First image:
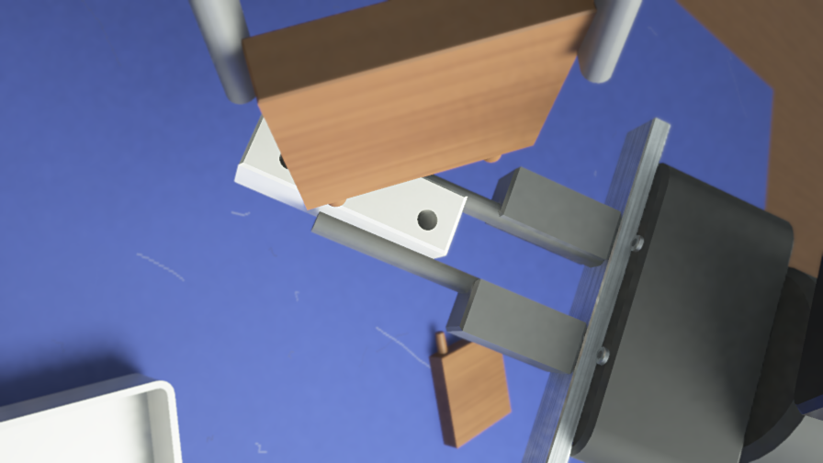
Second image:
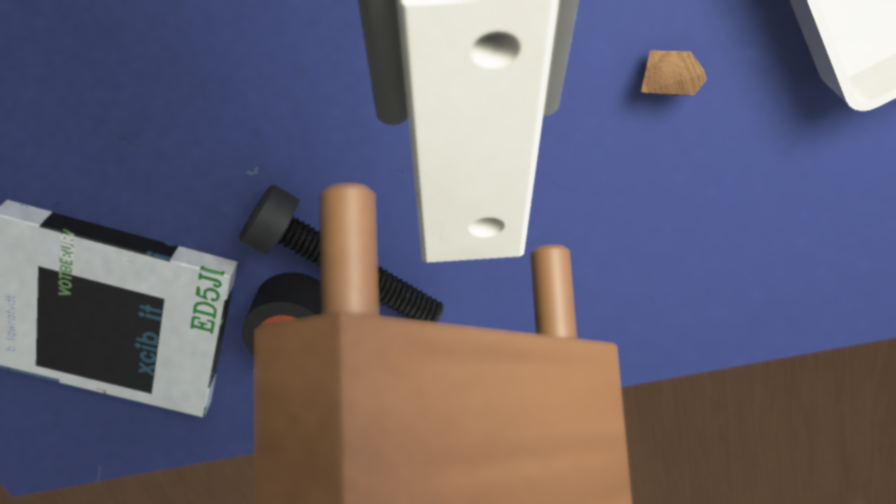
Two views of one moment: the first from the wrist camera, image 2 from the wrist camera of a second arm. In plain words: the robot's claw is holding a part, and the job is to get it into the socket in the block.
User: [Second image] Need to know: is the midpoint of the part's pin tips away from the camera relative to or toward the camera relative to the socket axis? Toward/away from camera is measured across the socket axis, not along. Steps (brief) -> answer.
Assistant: The second image: tip at [465, 223], socket at [490, 152]
The first image: tip at [413, 174], socket at [360, 190]
Let g be the gap along the axis, d the offset away from the second image's camera, and s the offset to the right in the second image
s ≈ -4.0 mm
In the second image it looks 7.7 mm out along the axis: 0.8 g + 0.59 d + 0.01 s = 7.7
In the first image it looks 5.2 mm across the axis (down is positive): -0.85 d + 0.53 s = 5.2
Solving: g = 16.0 mm, d = -8.6 mm
Answer: toward
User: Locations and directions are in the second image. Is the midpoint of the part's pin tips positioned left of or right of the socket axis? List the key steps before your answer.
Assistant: Tip at [465, 223], socket at [490, 152]
Gap along the axis ≈ 16.1 mm
Pushed straight in, it lands at [455, 114]
Its miss has a component of 31.1 px left
Scale that way ≈ 7.71 px/mm
Offset = 31.1 / 7.71 = 4.0 mm
Answer: left
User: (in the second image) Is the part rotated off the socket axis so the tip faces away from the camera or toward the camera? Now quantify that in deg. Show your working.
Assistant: If it were straight, the part would be seen about 59° from end-on
It's seen about 76° from end-on
Its tail end leans 76 - 59 = 17° away from the camera, so its tip points toward the camera
Answer: toward, 17°
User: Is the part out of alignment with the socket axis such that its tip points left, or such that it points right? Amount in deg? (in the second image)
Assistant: right, 2°
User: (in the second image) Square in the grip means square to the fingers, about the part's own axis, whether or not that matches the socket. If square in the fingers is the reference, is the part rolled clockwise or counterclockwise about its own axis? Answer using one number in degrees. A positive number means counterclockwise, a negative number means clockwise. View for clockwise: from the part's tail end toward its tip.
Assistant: 13
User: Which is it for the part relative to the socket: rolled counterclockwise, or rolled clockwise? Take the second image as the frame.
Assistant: counterclockwise
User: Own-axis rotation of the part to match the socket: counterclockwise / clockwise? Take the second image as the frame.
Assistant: clockwise
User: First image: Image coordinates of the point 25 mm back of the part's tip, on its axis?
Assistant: [415, 135]
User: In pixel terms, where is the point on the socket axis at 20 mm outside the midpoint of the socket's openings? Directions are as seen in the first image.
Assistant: [379, 174]
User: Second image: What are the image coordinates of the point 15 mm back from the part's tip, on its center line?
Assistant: [472, 354]
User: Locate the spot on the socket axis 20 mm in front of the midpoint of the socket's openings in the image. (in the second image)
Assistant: [505, 284]
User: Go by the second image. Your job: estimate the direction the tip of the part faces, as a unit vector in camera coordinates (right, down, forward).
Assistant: [-0.05, -0.98, 0.21]
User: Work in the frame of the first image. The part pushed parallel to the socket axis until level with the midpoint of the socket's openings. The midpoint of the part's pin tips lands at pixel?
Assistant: [396, 186]
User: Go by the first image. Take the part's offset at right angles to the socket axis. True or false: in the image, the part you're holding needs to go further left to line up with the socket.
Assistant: True
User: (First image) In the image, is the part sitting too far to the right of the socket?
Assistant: Yes
